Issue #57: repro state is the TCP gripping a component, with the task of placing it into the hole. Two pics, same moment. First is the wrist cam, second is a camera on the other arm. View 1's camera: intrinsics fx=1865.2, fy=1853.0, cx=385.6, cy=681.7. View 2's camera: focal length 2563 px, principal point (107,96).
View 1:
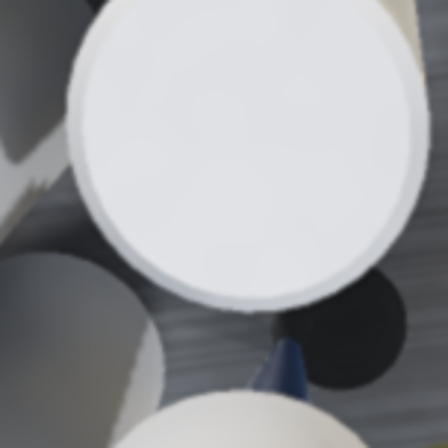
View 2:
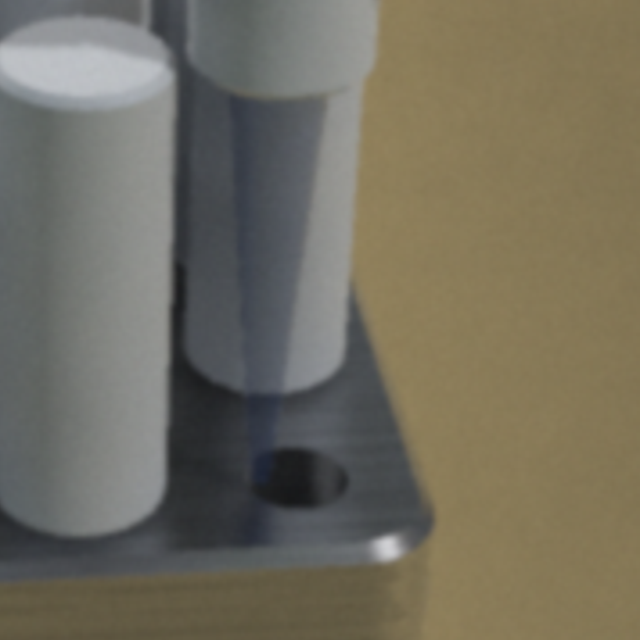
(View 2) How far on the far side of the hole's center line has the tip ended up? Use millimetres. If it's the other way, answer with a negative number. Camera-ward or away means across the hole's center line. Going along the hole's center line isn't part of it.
-2.2
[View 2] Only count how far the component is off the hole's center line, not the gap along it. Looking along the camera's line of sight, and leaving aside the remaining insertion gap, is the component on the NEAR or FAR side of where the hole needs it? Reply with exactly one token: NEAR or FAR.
NEAR
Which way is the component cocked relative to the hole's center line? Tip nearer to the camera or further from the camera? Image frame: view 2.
nearer
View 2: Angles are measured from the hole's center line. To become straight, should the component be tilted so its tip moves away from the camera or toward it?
It should be tilted so its tip moves away from the camera.
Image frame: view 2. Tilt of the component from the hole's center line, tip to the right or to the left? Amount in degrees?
0°
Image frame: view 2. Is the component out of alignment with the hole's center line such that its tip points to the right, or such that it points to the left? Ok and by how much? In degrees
0°
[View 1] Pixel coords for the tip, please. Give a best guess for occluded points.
(287,350)
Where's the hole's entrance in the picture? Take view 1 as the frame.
(338,324)
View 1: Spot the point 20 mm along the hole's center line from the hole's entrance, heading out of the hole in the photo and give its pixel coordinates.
(332,392)
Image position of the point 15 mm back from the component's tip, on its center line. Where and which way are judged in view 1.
(278,393)
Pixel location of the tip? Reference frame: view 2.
(259,478)
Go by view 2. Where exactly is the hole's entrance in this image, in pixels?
(296,478)
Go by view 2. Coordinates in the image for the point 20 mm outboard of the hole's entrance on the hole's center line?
(305,331)
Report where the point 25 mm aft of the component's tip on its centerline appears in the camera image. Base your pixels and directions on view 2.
(269,286)
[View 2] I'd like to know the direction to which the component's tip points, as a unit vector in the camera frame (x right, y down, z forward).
[-0.02, 0.90, 0.44]
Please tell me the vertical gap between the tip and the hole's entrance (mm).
1.3 mm
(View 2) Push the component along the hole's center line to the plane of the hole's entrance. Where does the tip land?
(258,487)
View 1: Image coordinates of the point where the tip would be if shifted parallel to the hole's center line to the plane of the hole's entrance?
(288,346)
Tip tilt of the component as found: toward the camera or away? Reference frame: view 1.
As found, the tip is tilted 3° away from the camera.
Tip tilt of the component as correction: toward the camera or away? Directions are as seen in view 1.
As correction, the tip should be tilted 3° toward the camera.
